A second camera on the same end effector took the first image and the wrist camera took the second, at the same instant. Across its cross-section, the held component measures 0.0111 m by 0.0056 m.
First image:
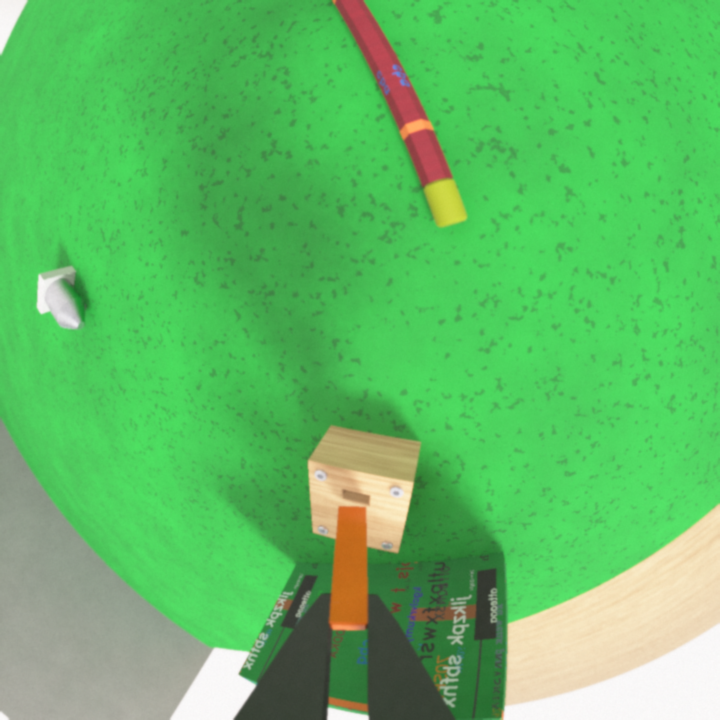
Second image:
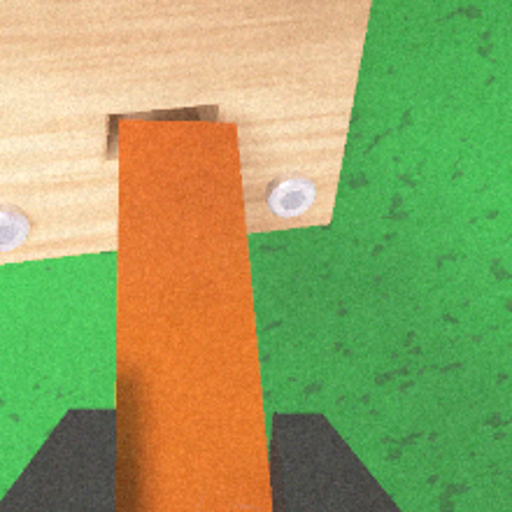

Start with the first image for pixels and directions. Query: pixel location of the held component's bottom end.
(352, 509)
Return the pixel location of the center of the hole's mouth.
(355, 497)
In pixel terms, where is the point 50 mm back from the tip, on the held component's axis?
(348, 624)
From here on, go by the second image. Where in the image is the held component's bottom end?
(176, 138)
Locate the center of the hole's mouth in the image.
(163, 136)
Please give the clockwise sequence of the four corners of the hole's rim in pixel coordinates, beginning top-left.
(110, 118), (221, 107), (215, 152), (106, 164)
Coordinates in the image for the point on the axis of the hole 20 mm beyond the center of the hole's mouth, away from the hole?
(225, 280)
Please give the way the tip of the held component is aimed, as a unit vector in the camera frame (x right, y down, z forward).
[0.02, -0.51, 0.86]
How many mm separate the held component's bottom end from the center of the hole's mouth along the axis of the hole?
4.0 mm
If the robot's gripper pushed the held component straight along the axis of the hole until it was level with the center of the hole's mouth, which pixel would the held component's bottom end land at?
(165, 112)
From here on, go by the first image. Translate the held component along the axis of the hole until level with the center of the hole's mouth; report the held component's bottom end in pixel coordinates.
(355, 502)
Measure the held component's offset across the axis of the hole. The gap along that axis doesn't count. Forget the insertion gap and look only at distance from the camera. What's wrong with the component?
Too far from the camera.
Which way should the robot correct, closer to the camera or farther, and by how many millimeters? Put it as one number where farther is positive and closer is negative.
-2.8 mm
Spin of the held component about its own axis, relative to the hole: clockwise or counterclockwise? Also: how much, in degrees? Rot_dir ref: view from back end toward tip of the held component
counterclockwise, 3 degrees
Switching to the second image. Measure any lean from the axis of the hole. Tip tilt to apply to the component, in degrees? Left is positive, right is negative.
+14°
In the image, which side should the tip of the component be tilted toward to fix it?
Left
